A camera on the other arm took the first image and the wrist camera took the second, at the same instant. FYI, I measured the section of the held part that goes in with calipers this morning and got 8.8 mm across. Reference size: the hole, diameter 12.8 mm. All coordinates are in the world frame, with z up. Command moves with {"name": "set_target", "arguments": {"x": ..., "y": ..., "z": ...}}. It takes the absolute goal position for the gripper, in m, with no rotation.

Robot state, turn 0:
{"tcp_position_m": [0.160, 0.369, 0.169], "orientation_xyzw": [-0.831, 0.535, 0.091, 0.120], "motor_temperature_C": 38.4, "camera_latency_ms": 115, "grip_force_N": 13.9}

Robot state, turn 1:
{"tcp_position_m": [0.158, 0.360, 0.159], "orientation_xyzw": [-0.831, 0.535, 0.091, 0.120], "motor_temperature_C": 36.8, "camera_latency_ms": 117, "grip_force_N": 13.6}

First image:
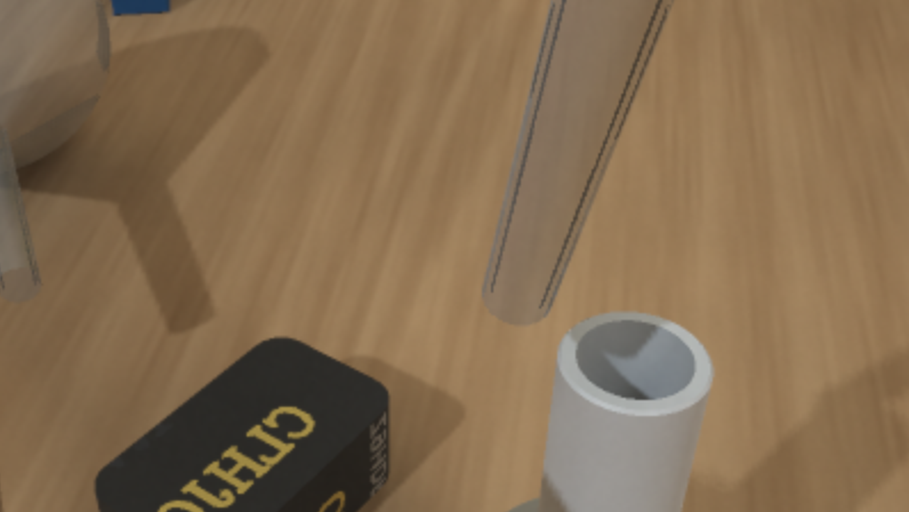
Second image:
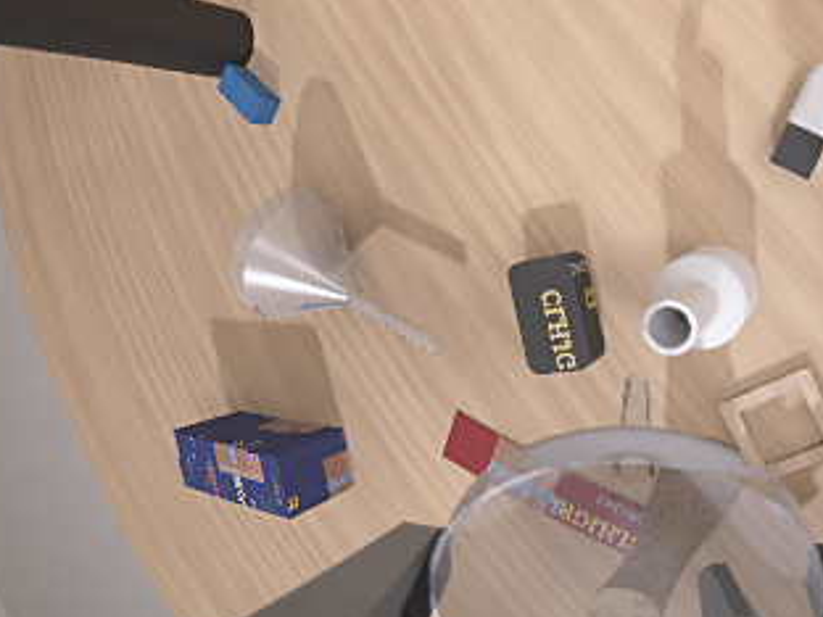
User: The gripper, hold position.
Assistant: {"name": "set_target", "arguments": {"x": 0.158, "y": 0.360, "z": 0.159}}
